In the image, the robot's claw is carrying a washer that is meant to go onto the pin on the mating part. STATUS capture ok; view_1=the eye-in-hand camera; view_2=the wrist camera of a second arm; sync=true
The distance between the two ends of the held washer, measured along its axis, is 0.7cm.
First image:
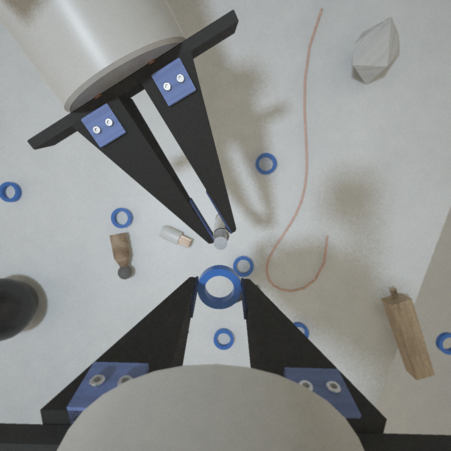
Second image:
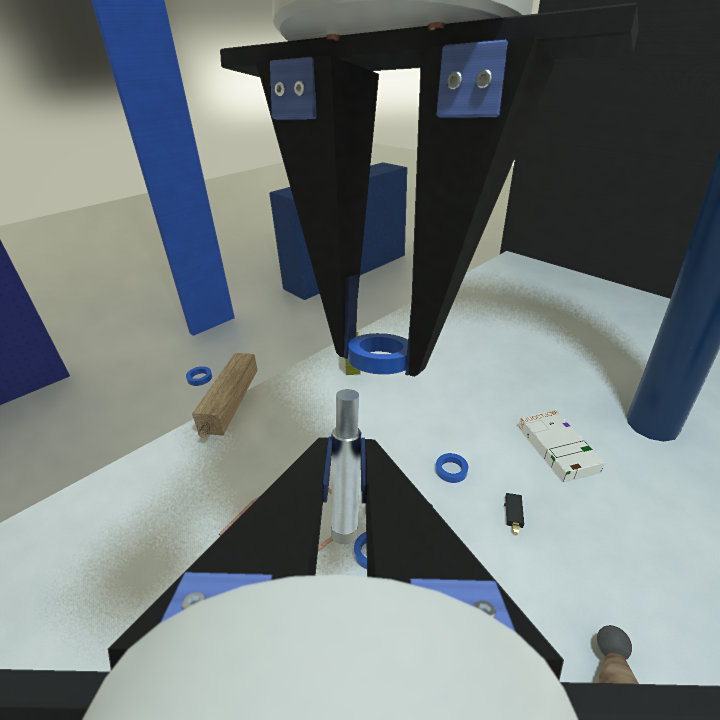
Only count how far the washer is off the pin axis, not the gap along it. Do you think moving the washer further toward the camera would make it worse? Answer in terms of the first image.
No
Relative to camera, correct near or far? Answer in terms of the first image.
Near
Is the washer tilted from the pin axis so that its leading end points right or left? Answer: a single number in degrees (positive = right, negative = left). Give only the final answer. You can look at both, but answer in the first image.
-1
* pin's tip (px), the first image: [220, 243]
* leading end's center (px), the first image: [219, 284]
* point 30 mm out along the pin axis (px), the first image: [219, 261]
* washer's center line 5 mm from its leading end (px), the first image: [219, 288]
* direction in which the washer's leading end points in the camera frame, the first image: [0.00, -0.25, 0.97]
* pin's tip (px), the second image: [347, 394]
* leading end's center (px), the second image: [380, 360]
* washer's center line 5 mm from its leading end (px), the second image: [381, 349]
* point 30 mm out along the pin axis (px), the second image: [349, 317]
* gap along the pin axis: 4 mm
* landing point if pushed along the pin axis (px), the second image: [380, 368]
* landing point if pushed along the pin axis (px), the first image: [219, 281]
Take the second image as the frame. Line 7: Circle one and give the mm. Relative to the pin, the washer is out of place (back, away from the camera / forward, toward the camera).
Back, away from the camera, 23 mm
